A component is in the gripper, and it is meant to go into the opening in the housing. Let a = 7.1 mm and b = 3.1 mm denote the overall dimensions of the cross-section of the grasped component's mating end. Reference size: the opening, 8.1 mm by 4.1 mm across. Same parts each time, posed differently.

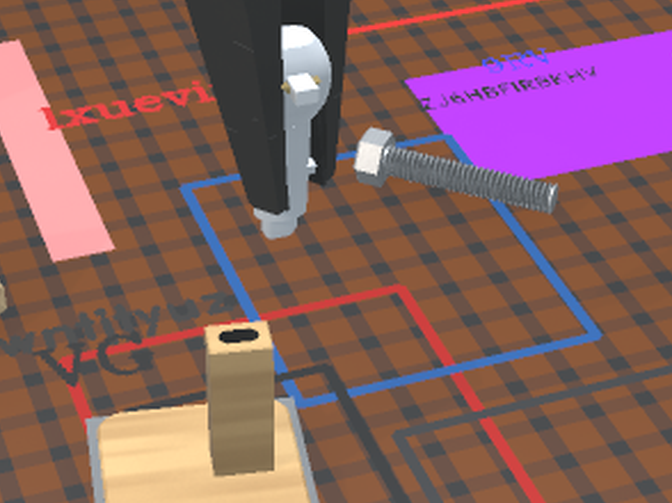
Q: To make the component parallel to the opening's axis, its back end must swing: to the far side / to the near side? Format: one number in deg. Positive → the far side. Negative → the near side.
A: 0
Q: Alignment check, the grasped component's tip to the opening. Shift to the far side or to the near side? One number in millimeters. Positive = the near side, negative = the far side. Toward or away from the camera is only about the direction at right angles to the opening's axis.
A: 3.8
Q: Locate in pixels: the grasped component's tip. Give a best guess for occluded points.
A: (279, 233)

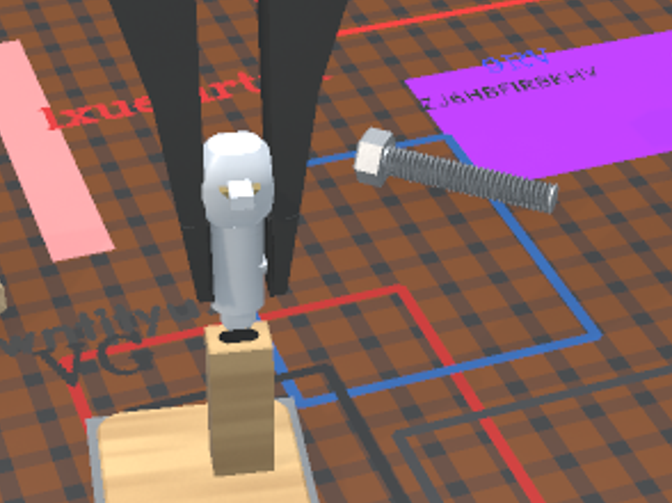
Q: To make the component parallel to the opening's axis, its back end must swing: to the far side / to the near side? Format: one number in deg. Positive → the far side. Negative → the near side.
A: 0
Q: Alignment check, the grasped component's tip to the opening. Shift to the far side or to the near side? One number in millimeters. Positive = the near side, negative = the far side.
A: 0.0
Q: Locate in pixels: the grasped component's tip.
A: (238, 325)

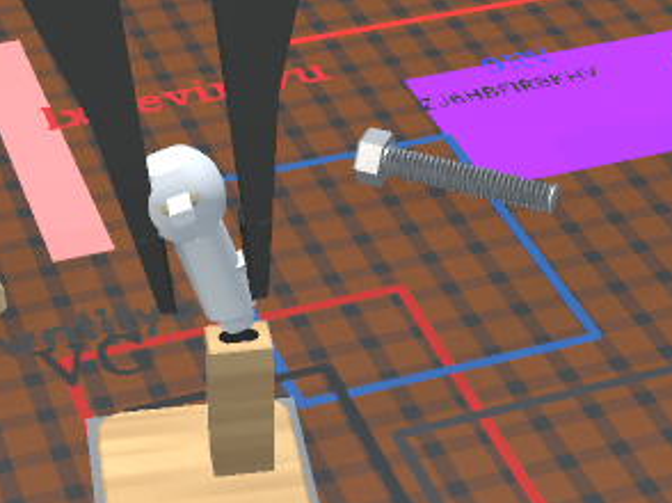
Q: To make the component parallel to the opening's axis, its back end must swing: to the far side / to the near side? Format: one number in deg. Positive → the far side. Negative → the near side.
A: 2
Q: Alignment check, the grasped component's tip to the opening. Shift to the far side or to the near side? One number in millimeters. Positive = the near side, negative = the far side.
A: -0.1
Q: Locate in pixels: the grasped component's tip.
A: (240, 327)

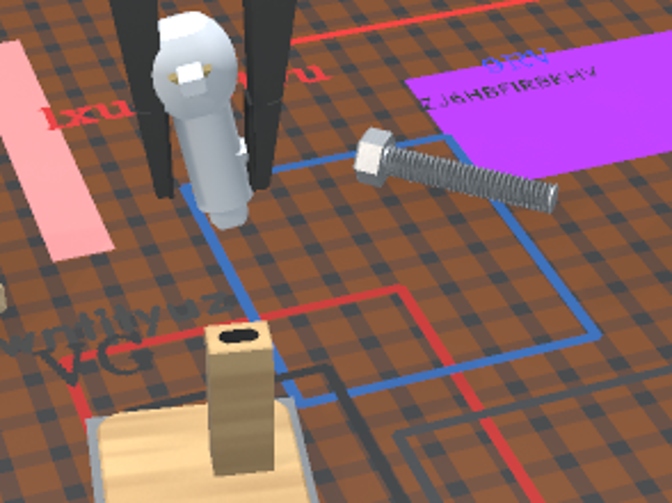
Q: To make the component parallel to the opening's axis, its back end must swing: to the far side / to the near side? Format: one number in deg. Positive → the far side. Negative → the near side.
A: 1
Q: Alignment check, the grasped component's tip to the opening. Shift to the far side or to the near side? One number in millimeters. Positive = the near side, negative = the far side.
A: -3.8
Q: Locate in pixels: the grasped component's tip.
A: (231, 223)

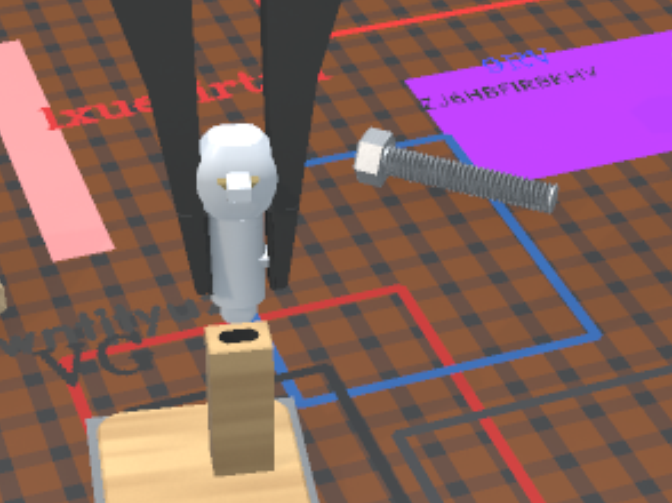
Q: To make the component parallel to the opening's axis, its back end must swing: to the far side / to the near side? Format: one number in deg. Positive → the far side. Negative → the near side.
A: 0
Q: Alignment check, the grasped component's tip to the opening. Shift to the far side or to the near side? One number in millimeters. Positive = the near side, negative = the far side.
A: -1.4
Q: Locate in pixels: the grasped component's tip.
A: (238, 319)

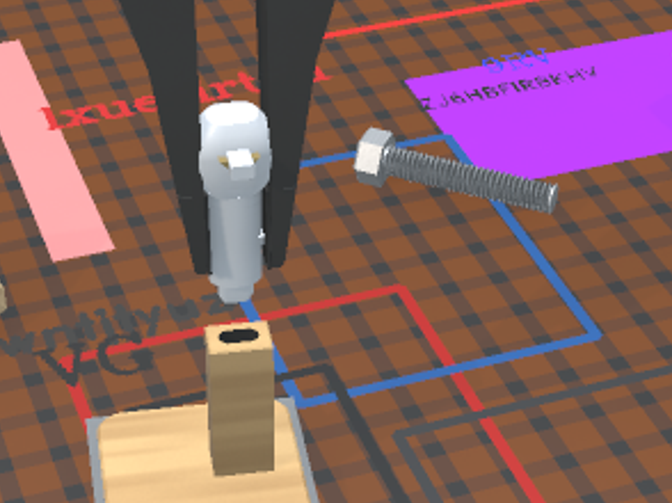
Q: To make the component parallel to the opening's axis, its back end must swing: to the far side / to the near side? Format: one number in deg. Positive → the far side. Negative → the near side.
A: 0
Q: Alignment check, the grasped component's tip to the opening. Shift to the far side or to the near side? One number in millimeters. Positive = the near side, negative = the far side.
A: 2.2
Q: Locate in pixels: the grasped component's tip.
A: (236, 298)

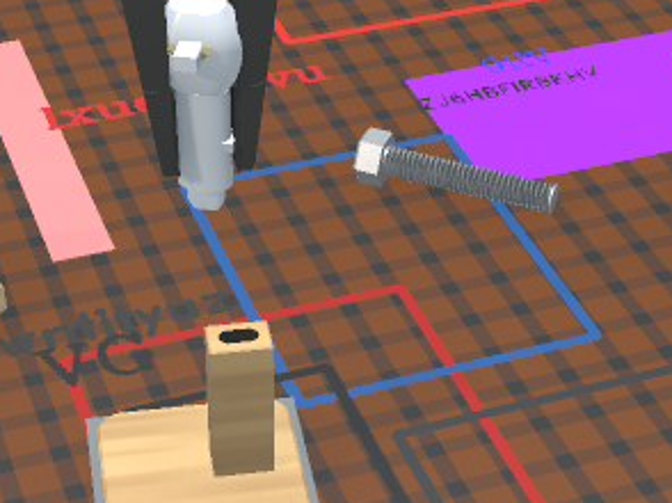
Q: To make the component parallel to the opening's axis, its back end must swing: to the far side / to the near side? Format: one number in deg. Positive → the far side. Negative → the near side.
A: 0
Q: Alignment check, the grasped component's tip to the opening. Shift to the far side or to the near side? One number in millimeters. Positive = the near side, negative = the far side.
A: 4.2
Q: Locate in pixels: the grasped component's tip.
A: (206, 206)

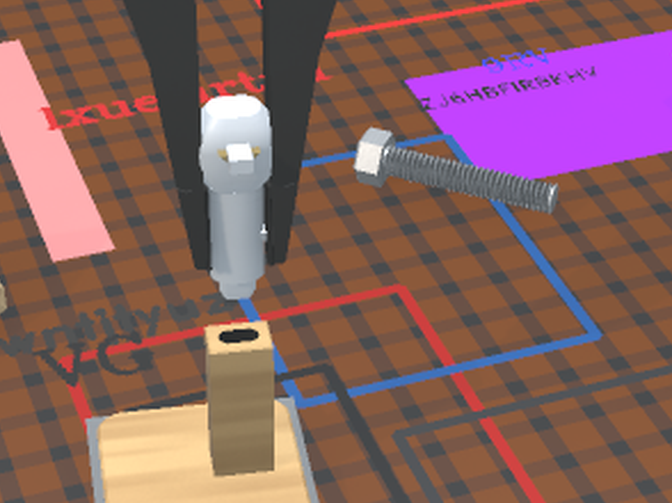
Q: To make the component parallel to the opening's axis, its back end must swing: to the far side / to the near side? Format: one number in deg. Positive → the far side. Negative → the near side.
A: 0
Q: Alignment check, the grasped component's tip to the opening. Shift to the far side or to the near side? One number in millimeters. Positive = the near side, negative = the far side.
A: -0.3
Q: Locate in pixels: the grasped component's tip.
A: (238, 295)
